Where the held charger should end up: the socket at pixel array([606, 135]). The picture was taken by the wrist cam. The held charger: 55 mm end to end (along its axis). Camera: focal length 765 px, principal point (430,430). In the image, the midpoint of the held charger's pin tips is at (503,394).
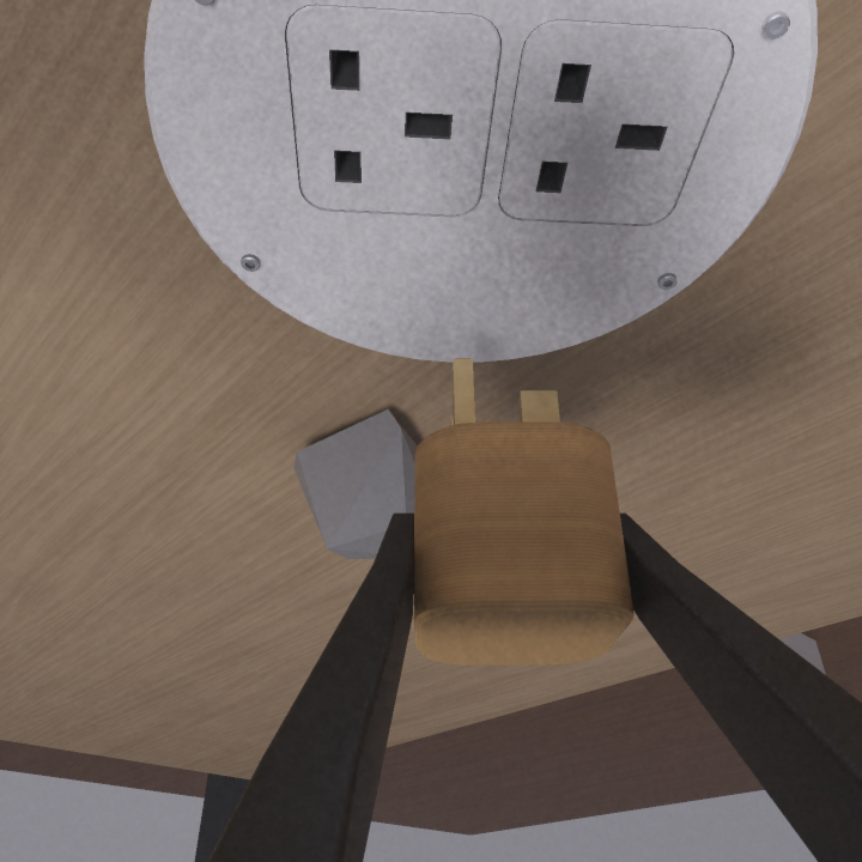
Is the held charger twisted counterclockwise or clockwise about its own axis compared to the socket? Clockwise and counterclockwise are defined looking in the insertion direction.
Counterclockwise

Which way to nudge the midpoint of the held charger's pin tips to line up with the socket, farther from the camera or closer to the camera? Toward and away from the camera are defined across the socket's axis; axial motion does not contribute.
Closer

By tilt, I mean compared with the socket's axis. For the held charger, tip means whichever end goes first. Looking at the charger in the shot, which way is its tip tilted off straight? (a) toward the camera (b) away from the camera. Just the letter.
a

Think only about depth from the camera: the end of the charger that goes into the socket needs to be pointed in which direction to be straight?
Away from the camera

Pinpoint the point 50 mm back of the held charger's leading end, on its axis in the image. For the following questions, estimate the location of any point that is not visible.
(517,617)

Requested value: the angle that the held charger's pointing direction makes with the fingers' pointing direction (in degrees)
48.9°

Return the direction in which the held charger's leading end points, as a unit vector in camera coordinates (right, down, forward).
[-0.01, -0.86, 0.50]

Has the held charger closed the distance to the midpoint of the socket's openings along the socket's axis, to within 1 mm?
No

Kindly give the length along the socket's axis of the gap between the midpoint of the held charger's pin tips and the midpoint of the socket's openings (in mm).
40 mm

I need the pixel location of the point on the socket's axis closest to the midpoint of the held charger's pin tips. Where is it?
(635,264)

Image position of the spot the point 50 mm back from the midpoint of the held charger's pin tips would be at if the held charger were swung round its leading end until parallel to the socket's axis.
(518,608)

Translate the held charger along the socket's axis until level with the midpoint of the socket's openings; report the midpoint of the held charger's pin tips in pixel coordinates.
(494,270)
